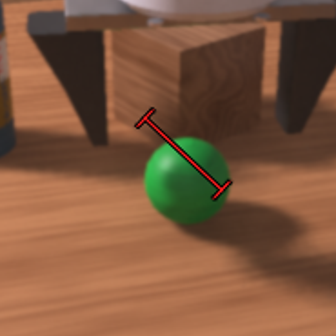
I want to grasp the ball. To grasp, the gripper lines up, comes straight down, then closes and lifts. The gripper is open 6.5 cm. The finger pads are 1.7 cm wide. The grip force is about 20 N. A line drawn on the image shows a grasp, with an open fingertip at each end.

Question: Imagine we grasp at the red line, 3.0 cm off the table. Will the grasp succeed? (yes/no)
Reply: no
